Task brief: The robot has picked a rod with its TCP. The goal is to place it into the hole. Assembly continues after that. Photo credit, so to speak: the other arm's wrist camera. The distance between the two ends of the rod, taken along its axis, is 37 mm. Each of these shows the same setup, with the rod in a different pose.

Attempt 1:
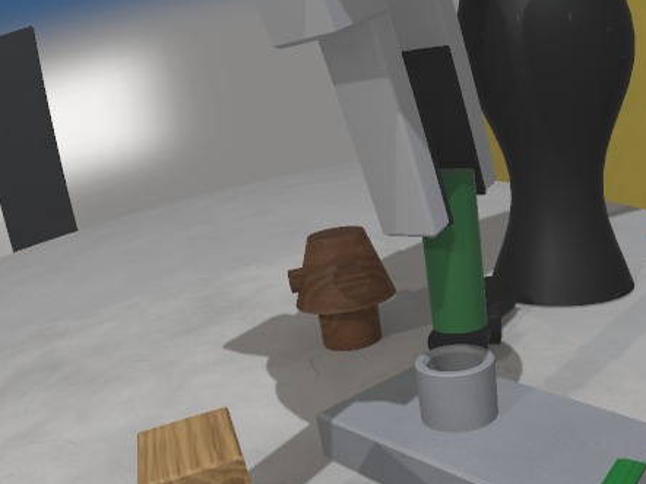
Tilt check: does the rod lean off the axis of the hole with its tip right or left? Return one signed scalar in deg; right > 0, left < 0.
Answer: 0

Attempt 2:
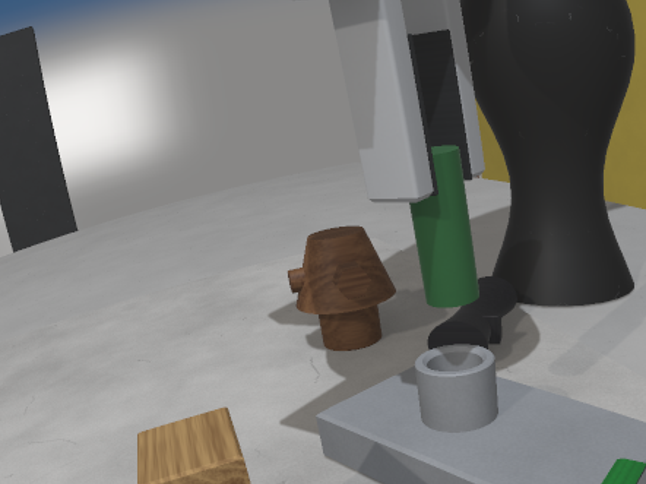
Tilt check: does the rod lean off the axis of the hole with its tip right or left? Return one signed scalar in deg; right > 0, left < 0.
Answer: 3
